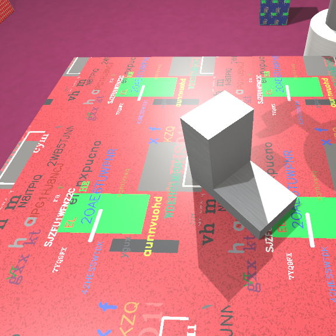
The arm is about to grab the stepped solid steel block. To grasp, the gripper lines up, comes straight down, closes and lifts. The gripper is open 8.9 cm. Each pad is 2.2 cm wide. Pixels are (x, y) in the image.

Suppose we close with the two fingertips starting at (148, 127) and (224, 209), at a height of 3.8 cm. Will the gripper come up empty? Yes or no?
Yes
